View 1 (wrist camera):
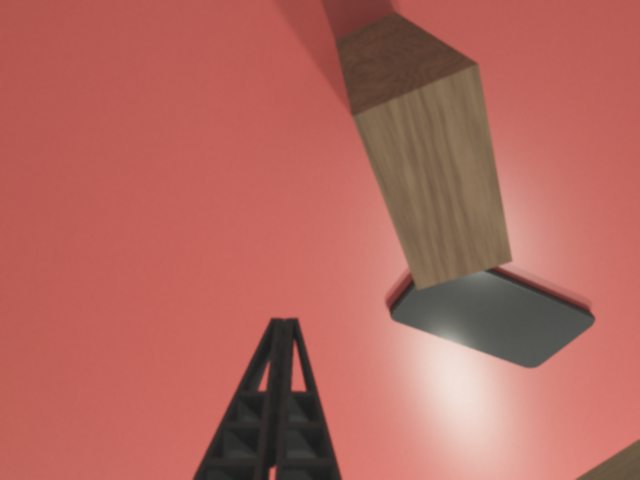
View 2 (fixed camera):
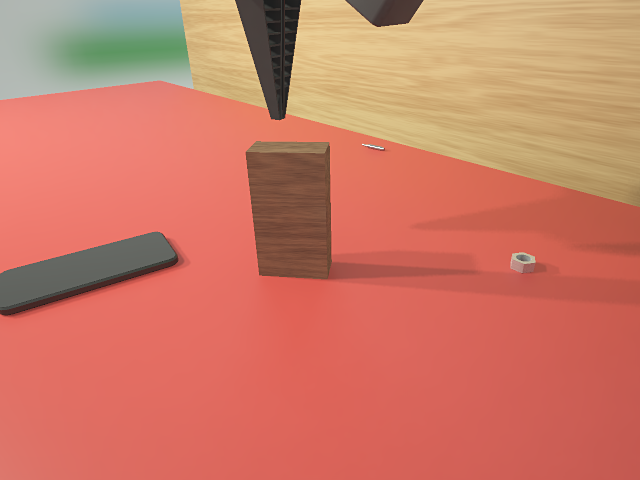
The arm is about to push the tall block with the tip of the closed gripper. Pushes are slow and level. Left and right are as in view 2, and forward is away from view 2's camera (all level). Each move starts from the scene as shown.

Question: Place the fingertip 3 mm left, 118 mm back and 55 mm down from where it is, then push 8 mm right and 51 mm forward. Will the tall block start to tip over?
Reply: Yes.

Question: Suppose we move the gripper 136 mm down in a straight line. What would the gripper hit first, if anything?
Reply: The table
